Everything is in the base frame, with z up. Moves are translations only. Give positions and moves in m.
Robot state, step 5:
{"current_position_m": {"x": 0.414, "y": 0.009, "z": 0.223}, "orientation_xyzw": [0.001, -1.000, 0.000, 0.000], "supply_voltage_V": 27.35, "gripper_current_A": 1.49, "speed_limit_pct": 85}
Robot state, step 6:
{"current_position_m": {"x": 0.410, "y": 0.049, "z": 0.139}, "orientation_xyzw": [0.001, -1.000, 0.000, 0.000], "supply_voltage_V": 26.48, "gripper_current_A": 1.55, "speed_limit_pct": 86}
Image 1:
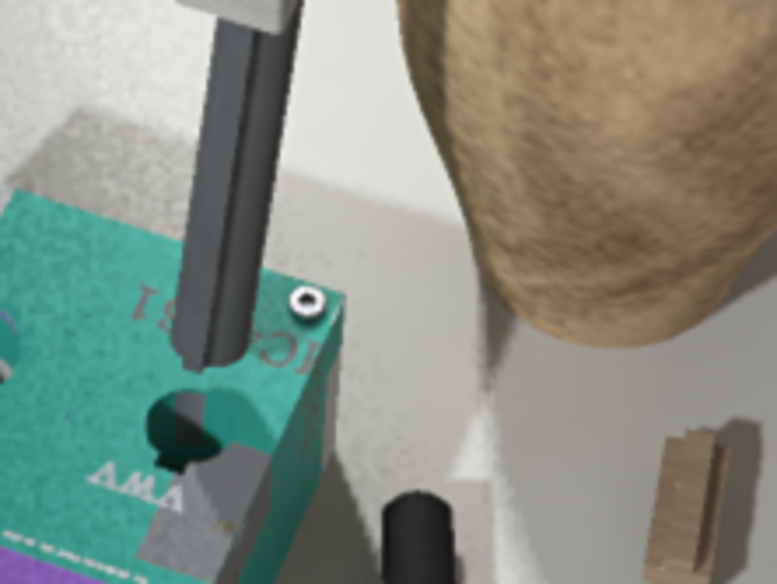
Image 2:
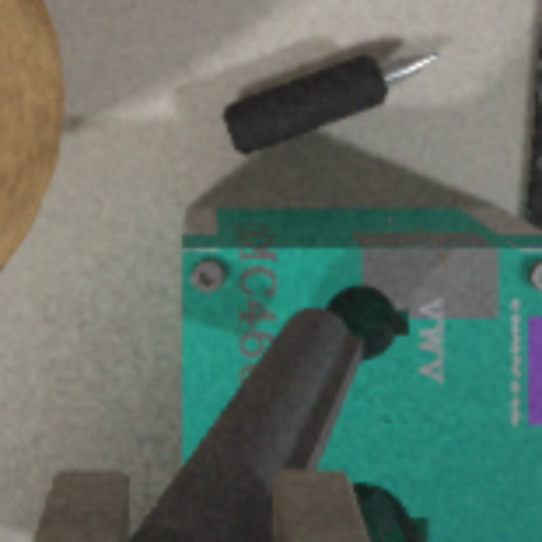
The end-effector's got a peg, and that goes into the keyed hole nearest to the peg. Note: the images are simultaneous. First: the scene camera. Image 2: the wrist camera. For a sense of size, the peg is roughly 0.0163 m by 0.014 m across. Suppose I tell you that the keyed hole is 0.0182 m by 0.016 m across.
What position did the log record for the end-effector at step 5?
{"x": 0.414, "y": 0.009, "z": 0.223}
